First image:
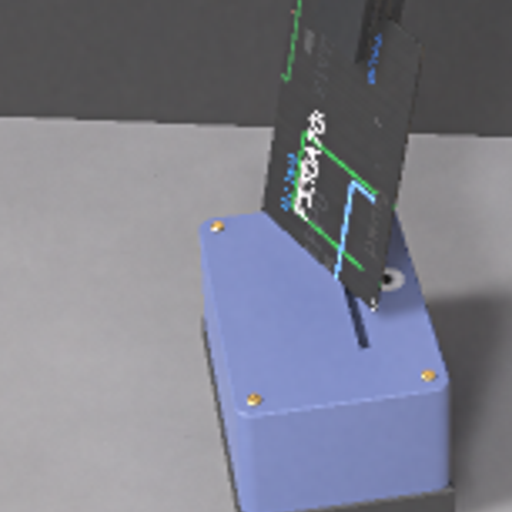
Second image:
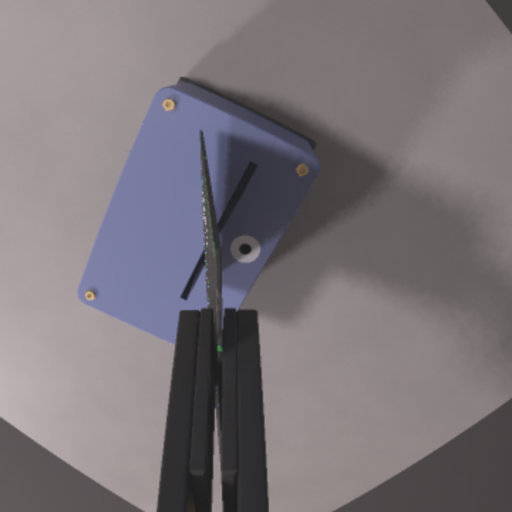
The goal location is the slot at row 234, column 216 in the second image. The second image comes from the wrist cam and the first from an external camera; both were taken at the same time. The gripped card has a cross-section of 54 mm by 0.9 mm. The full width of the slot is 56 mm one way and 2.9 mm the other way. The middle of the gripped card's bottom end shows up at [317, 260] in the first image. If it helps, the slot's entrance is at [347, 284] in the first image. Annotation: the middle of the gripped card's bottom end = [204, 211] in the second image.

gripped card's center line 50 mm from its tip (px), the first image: [342, 110]
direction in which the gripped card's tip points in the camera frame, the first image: [-0.15, 0.87, 0.46]
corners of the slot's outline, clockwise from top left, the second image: [250, 161], [258, 165], [186, 300], [179, 297]
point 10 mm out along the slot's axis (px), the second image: [213, 245]
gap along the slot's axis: 4.4 mm
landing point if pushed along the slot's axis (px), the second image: [205, 207]
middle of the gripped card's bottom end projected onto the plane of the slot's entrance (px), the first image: [318, 272]
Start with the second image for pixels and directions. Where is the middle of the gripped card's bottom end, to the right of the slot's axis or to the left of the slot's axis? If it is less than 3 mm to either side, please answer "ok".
left
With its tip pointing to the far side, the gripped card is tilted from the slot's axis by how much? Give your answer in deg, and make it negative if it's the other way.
0
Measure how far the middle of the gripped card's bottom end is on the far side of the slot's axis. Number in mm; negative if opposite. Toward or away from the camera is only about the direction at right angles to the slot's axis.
-8.0
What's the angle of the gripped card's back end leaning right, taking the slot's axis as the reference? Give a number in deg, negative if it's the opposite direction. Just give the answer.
10
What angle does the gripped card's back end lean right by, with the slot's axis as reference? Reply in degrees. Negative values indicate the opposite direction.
10
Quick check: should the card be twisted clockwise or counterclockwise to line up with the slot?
clockwise
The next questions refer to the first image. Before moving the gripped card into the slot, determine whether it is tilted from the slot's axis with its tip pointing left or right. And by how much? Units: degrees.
left, 9°
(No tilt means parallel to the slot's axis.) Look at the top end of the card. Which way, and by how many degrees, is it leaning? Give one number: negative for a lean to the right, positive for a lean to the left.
-9°
